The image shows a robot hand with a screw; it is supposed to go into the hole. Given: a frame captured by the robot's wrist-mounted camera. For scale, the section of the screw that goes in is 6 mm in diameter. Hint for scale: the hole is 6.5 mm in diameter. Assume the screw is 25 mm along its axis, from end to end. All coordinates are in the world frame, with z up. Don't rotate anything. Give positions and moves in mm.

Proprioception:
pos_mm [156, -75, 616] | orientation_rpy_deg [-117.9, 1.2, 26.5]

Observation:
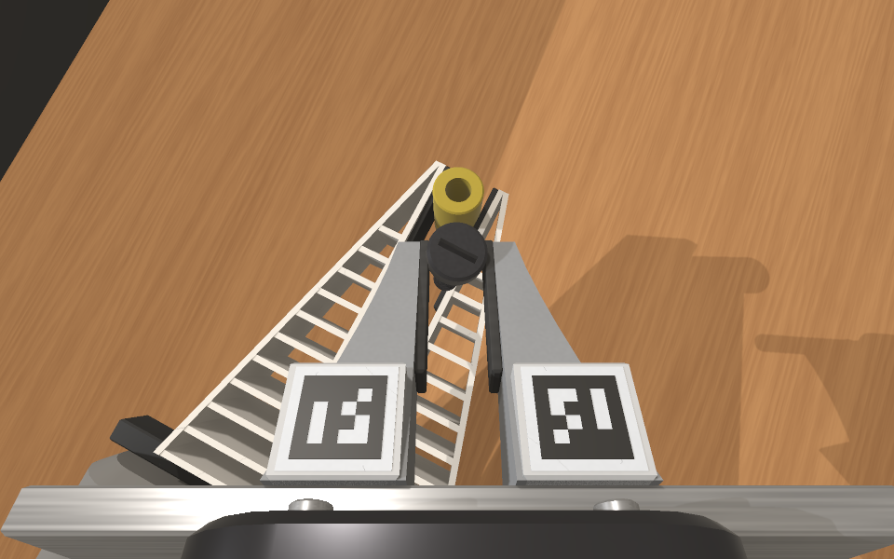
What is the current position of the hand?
[156, -75, 616]
